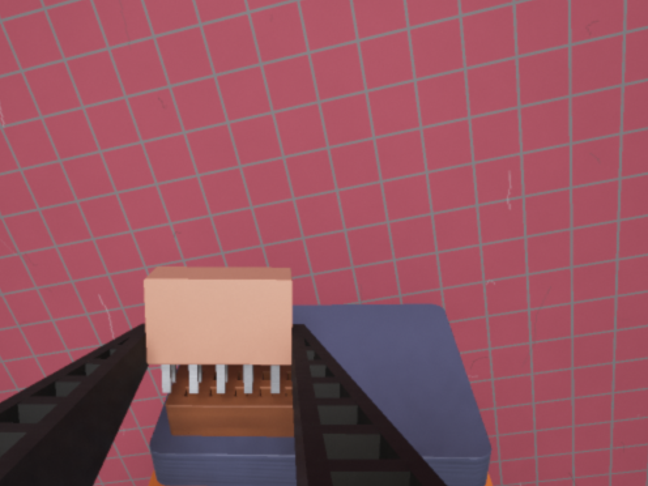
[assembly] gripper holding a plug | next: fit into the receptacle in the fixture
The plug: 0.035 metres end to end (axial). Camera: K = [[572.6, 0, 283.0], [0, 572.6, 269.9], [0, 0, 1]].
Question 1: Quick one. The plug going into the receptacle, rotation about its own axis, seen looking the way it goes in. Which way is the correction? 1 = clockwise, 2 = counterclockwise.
1
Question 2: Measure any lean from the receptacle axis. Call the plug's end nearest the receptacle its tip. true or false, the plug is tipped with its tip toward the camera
true
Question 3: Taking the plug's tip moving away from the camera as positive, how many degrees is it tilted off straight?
-15°
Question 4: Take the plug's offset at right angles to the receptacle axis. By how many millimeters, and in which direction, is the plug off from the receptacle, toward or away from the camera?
7 mm toward the camera
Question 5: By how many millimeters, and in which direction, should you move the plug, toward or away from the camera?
7 mm away from the camera
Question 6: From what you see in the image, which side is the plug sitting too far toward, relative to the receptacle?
The left
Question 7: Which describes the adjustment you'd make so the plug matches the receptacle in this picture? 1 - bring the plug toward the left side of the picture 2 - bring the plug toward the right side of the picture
2
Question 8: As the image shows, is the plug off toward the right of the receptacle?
No
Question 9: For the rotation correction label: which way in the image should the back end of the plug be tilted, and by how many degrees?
Left, 6°
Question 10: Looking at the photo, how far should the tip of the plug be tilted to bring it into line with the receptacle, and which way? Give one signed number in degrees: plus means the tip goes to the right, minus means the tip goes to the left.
6°
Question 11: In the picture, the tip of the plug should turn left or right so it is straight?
right
